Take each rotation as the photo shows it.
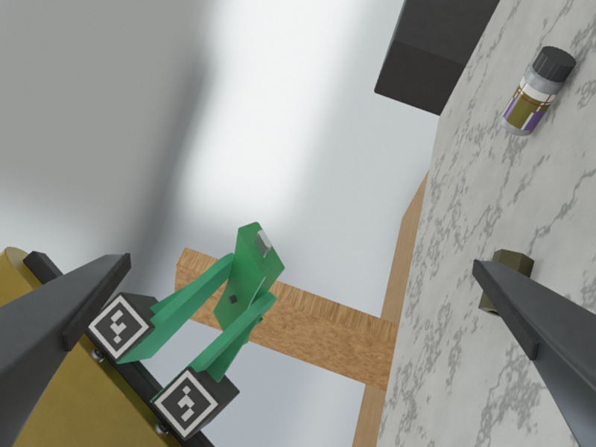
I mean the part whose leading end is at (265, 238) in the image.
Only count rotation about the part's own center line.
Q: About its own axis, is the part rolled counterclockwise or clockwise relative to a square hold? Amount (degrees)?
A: clockwise, 16.4 degrees

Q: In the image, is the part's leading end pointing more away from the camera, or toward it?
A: toward

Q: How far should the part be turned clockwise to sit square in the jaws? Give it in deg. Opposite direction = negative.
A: -16.4
